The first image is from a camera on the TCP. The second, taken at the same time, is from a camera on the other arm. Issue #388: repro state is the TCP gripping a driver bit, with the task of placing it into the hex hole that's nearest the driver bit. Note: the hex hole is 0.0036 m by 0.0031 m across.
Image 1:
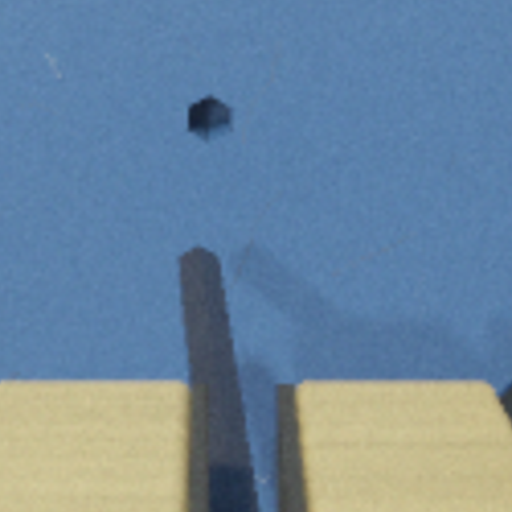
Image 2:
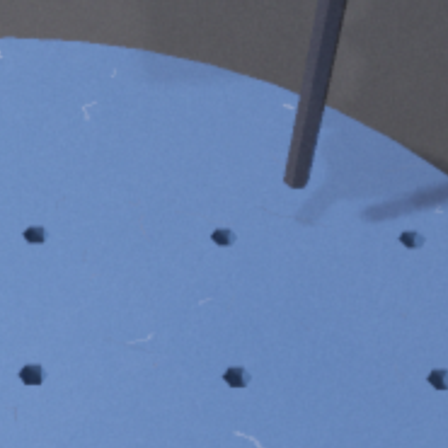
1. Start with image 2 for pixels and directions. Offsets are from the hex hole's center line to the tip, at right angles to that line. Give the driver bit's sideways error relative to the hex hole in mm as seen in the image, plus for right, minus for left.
+7 mm

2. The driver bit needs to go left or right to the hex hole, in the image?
Left

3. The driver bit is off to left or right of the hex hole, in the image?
Right

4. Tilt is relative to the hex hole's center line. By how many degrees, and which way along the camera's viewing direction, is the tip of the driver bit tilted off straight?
3.0° toward the camera

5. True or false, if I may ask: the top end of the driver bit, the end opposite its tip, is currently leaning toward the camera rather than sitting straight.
False

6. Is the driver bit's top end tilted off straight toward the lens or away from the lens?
Away from the lens, 3.0 degrees.
